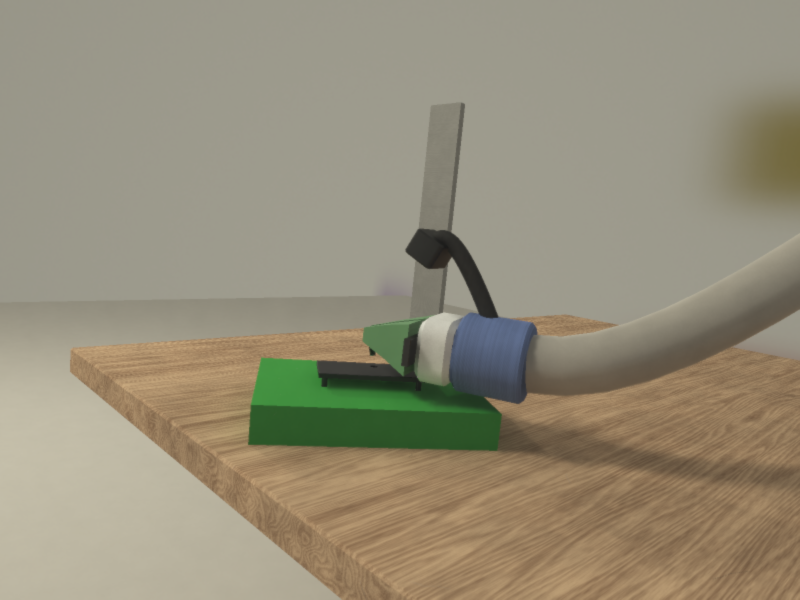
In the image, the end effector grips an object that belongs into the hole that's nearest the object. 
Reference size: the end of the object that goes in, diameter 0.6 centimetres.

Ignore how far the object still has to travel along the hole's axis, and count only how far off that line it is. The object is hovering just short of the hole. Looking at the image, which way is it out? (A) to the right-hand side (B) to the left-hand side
B
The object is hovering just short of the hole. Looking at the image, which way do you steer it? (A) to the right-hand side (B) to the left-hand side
A
